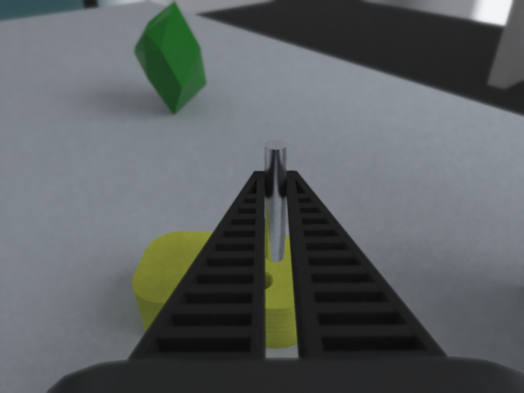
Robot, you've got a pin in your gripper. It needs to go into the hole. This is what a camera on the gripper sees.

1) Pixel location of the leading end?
(275, 255)
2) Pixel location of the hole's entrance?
(260, 280)
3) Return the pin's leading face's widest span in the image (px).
20
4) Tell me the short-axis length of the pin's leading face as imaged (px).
13
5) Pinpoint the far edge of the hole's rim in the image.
(260, 272)
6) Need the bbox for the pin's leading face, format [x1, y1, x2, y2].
[265, 249, 285, 262]
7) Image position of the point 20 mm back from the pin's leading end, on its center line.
(275, 206)
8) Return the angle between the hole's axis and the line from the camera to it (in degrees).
43
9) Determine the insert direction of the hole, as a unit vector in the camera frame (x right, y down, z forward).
[0.02, 0.82, 0.57]
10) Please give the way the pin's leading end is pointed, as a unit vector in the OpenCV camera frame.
[0.01, 0.85, 0.53]
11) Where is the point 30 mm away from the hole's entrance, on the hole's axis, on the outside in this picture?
(257, 211)
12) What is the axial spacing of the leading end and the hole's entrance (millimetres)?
9.4
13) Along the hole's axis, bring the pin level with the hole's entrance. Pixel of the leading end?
(275, 275)
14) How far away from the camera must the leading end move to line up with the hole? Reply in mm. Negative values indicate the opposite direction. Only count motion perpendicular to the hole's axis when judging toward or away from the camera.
-2.3
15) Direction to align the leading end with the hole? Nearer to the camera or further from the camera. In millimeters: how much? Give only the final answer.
2.3 mm nearer
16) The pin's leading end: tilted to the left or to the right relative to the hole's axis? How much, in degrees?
0 deg
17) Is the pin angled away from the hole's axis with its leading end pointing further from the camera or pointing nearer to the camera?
nearer
